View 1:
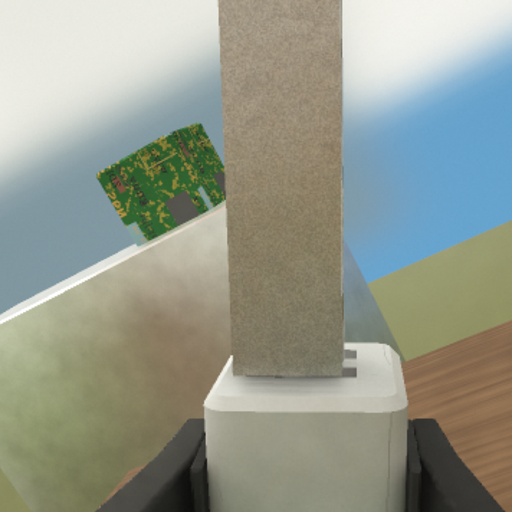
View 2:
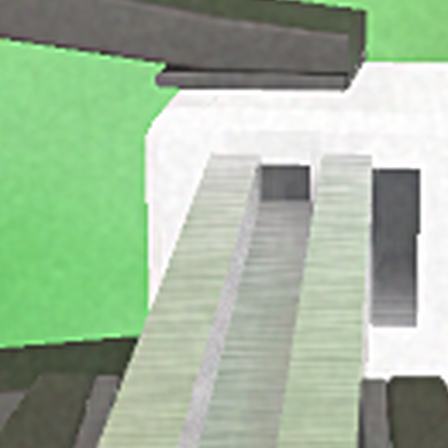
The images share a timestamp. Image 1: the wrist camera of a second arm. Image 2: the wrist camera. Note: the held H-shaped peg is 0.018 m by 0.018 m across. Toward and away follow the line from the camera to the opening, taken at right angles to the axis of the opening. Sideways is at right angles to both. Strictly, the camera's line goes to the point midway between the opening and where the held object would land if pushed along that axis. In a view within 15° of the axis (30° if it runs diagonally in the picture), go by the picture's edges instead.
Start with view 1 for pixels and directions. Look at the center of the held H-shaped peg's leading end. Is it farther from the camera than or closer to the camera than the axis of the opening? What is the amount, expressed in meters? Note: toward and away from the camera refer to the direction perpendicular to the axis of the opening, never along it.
0.0048 m closer
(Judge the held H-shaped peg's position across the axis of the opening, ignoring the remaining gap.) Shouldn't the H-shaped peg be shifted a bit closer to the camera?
No
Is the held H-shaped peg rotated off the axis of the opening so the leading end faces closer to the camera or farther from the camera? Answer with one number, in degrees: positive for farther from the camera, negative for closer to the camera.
-4
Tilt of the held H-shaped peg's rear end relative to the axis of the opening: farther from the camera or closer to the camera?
Farther
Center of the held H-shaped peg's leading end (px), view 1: (291, 365)
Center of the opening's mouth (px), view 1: (304, 362)
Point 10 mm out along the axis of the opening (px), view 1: (303, 308)
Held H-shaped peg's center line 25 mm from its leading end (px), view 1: (288, 218)
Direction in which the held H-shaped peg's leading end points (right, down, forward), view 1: [0.00, 0.97, 0.24]
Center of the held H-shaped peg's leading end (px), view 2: (291, 231)
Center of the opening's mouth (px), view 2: (336, 246)
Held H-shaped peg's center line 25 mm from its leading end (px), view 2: (278, 299)
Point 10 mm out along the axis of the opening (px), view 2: (326, 273)
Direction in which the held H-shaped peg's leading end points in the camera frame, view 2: [0.04, -0.33, 0.94]
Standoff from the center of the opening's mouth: 0.0008 m
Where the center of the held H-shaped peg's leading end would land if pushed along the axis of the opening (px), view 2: (292, 229)
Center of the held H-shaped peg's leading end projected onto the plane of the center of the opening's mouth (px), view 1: (291, 370)
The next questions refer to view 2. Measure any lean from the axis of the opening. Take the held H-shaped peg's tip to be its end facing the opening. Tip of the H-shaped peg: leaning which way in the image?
Left
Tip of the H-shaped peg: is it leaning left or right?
Left.
